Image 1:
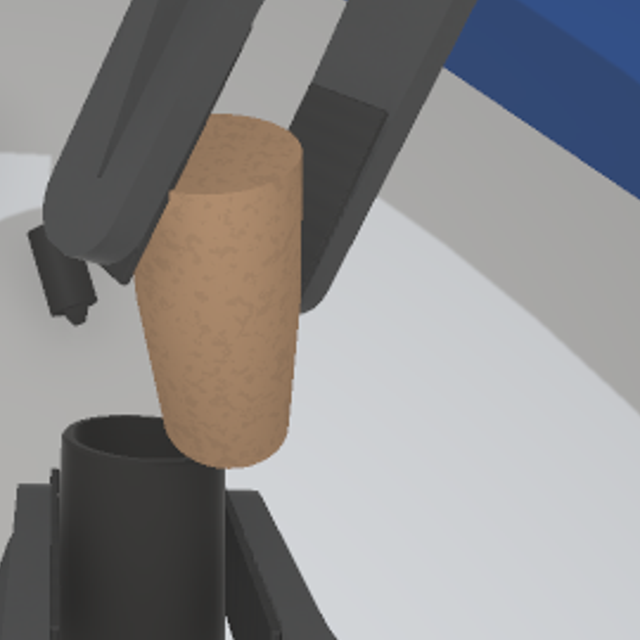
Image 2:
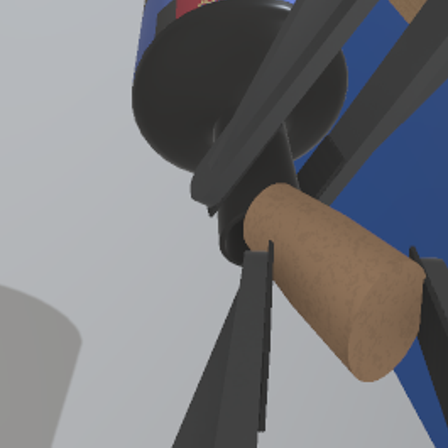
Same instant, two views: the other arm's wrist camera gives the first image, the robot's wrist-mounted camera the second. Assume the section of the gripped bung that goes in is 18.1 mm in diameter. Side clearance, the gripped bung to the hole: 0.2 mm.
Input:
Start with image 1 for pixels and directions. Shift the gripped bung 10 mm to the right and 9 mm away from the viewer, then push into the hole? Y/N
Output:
No. That move goes the wrong way. Tilt the gripped bung's rear end 5° to the right and 31° away from the viewer, pivoting on its tip. Move the gripped bung 10 mm to the left and 9 mm away from the viewer. Then slide it straight in.
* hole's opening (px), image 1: [143, 435]
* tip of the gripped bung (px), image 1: [225, 416]
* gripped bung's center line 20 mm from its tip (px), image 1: [215, 269]
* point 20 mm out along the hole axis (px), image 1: [147, 273]
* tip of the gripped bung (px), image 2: [271, 216]
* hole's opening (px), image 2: [264, 238]
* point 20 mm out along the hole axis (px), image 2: [277, 328]
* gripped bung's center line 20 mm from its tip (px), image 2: [332, 269]
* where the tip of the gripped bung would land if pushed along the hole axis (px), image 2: [268, 196]
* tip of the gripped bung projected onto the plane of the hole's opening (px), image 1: [224, 465]
